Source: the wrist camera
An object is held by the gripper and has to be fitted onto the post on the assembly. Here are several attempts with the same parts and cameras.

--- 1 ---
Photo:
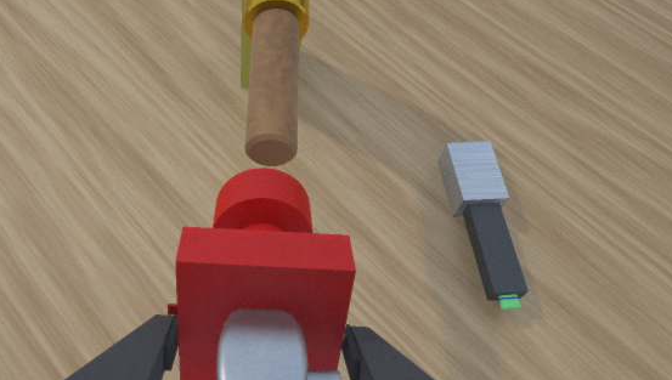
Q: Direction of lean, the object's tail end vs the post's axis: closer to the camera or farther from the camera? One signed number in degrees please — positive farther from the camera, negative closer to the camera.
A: -26
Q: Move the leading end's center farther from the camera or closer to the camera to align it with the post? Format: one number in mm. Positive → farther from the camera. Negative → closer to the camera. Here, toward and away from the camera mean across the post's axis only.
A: -2.0
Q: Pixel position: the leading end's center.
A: (262, 208)

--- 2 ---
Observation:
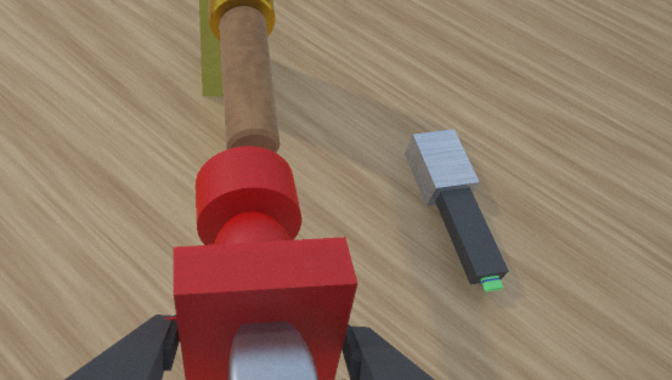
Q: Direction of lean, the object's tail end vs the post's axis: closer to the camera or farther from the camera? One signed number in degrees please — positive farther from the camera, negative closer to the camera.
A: -11
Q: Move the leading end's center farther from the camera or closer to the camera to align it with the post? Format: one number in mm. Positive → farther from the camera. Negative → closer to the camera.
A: 3.0
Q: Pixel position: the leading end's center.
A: (244, 183)

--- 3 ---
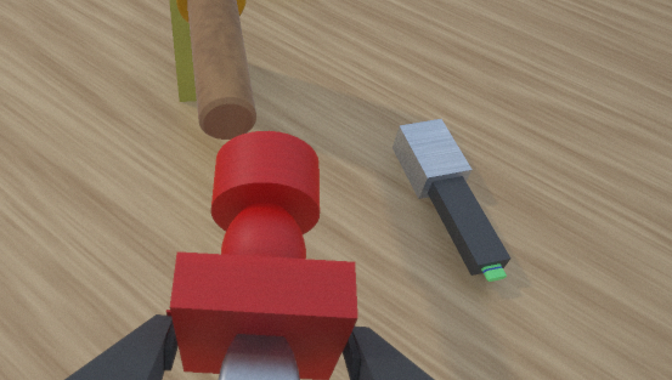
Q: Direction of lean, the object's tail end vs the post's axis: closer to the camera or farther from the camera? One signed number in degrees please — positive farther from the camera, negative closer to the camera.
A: 2
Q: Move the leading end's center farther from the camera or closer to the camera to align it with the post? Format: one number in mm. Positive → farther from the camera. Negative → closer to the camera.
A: -4.3
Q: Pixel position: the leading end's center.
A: (267, 164)

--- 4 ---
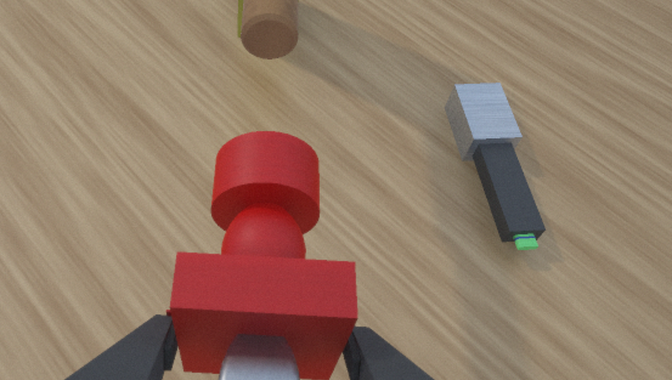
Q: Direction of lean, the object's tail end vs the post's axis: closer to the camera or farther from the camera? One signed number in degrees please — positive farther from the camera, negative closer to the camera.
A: 0
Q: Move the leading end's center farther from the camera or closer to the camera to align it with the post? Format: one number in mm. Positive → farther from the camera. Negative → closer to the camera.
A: -12.0
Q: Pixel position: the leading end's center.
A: (267, 164)

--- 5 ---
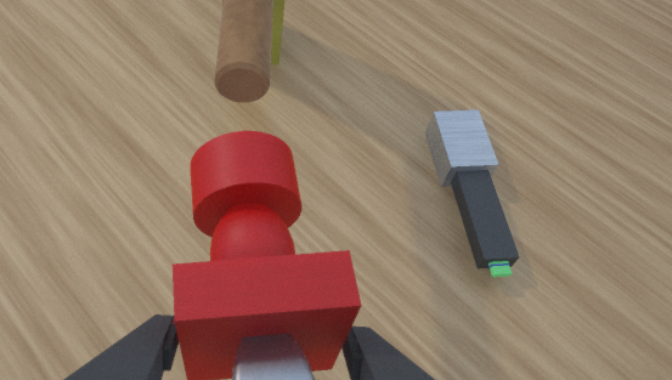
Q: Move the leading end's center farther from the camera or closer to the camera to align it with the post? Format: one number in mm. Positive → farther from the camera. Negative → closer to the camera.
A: -1.7
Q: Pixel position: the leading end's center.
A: (241, 164)

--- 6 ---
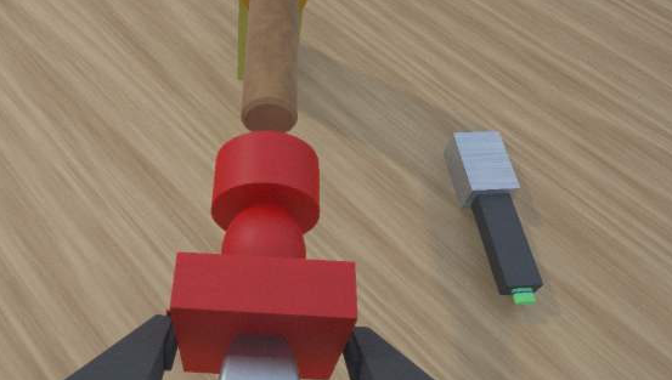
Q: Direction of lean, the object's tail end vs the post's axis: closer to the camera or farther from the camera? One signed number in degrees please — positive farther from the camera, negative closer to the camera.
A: 0
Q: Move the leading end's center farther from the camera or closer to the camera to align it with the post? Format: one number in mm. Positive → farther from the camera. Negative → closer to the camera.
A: 0.0
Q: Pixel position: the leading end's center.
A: (267, 164)
